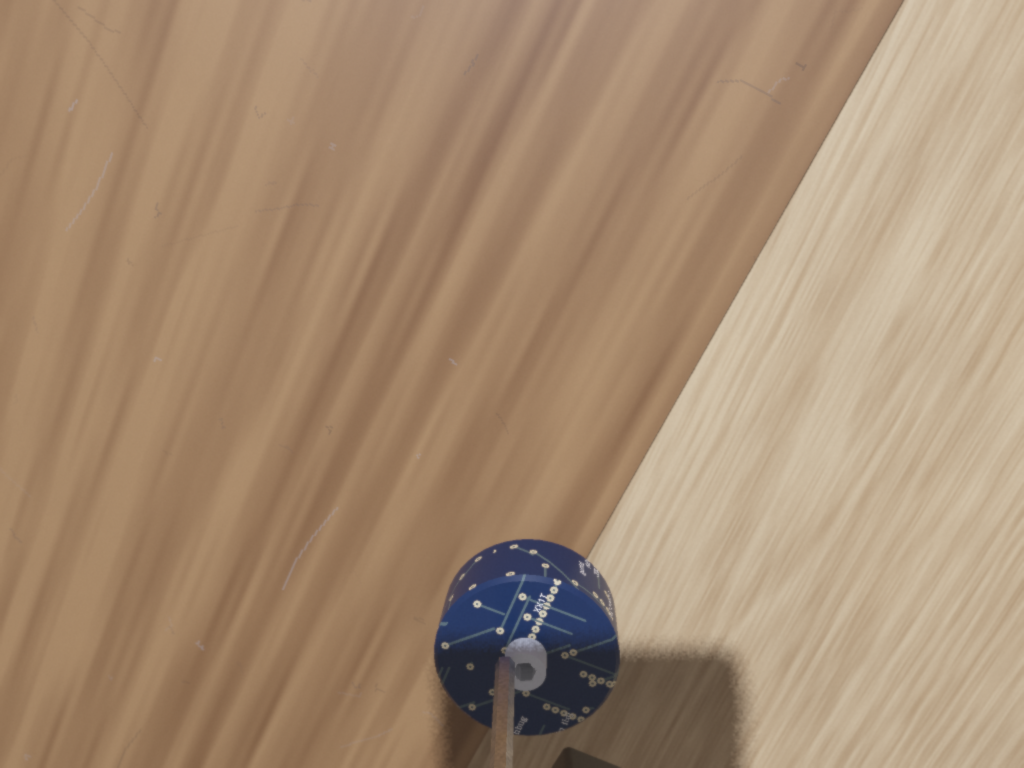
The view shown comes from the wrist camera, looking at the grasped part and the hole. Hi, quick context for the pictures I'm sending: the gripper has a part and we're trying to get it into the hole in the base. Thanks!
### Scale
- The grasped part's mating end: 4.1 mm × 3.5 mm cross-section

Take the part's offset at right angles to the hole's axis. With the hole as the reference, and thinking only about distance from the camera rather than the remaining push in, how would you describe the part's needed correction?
Further from the camera
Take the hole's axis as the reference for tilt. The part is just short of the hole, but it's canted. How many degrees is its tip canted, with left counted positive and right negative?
+2.6°
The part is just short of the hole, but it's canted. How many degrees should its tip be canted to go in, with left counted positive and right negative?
-2.6°
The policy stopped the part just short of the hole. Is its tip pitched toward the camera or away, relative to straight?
Its tip is pitched toward the camera.
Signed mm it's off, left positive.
4.2 mm
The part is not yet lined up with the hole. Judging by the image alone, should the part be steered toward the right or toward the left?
Toward the right
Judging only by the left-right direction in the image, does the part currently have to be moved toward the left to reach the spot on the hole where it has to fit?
No
